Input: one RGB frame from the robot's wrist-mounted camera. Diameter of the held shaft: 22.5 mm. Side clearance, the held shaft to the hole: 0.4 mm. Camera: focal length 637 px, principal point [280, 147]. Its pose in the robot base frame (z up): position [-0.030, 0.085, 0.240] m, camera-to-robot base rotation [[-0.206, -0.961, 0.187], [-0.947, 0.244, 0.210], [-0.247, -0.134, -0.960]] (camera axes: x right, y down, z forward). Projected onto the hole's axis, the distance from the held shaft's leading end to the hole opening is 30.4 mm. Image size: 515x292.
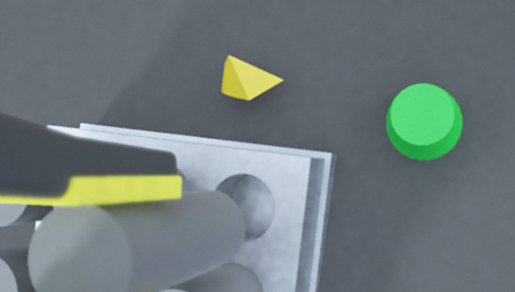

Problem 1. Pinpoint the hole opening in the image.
[242, 207]
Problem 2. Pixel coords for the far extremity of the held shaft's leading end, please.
[174, 236]
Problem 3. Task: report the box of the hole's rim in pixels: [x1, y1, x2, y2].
[210, 173, 275, 241]
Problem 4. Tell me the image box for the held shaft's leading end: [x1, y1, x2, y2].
[173, 189, 245, 266]
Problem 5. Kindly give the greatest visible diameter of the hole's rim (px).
69
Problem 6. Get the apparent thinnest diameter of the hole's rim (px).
64
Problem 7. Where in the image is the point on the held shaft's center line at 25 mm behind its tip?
[172, 237]
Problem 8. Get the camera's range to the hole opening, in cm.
21.7 cm
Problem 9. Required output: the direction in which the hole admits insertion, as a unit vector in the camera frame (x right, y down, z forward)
[0.26, 0.03, 0.96]
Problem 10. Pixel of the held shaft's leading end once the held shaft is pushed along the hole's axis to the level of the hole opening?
[242, 219]
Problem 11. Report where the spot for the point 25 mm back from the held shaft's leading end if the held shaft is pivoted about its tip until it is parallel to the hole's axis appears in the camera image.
[172, 237]
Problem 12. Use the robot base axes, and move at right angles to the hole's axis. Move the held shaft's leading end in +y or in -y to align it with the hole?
-y
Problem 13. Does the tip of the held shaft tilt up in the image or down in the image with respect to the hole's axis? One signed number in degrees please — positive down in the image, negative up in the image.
0.0
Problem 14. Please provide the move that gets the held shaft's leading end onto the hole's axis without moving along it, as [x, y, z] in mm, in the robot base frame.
[4.0, -1.0, 0.4]
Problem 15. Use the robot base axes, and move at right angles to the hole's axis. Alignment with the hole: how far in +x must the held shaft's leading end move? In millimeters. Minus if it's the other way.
4.0
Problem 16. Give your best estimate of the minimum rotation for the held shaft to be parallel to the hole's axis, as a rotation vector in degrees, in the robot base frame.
[0, 0, 0]
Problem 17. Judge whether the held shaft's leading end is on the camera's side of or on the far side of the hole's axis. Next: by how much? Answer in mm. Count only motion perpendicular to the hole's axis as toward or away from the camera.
1.0 mm to the far side
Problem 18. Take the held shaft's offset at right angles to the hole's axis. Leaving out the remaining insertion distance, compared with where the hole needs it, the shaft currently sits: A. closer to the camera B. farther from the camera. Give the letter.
B
